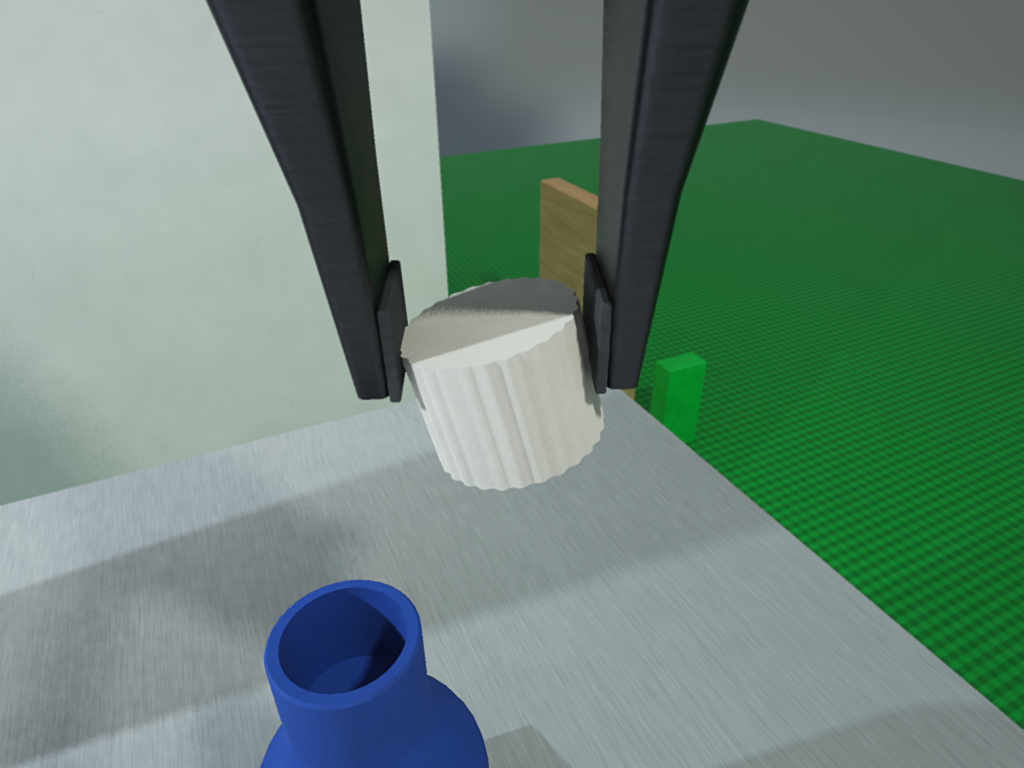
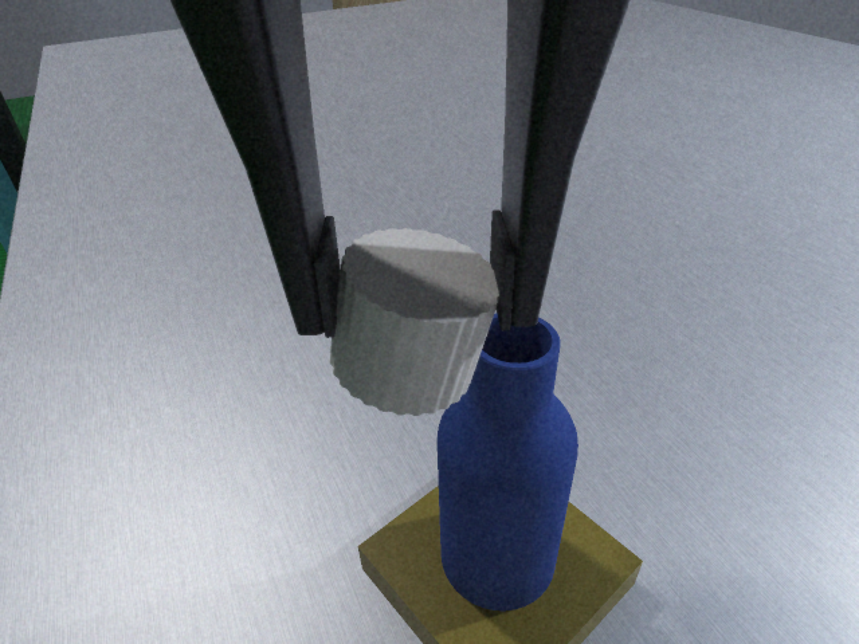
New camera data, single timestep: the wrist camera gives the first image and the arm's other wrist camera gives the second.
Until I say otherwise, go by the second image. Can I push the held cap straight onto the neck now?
Not yet. Tilt the held cap's upper end 13° to the left, pivoting on its lower end. Shift the held cap 25.1 mm to the right and 28.5 mm further from the camera. Then slide it straight on.
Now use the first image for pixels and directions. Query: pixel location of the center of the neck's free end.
(343, 636)
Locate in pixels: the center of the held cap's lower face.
(520, 433)
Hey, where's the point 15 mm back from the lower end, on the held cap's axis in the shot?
(498, 357)
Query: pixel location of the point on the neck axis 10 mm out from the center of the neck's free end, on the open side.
(334, 590)
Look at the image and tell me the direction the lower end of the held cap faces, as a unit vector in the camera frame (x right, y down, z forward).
[0.24, 0.83, 0.51]
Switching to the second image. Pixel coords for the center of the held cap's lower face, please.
(401, 361)
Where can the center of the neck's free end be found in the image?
(514, 338)
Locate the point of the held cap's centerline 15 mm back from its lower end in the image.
(415, 302)
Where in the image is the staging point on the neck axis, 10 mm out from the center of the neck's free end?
(517, 306)
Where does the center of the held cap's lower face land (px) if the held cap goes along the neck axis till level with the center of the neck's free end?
(406, 421)
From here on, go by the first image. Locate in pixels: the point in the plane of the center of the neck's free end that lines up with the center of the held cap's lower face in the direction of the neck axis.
(520, 511)
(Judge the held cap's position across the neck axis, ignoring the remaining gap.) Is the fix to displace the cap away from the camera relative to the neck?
No
